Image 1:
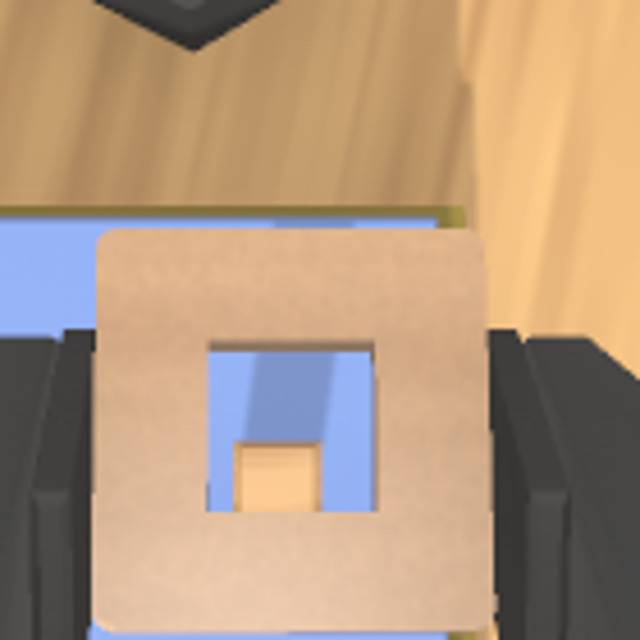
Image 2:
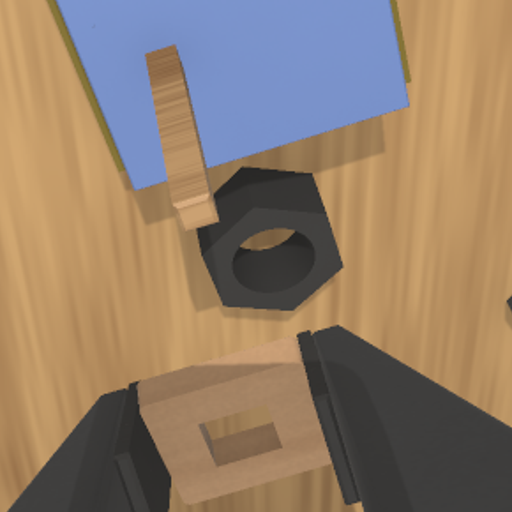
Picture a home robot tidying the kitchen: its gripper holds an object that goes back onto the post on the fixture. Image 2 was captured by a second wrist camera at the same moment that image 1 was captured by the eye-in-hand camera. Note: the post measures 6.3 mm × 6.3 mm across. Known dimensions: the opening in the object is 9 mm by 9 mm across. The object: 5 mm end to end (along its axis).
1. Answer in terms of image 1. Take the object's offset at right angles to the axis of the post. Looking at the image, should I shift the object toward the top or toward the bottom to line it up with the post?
Shift it toward the top of the image.
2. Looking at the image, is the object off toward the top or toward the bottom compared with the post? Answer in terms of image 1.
It's off toward the bottom of the image.
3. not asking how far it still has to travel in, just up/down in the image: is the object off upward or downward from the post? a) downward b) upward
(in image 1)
a
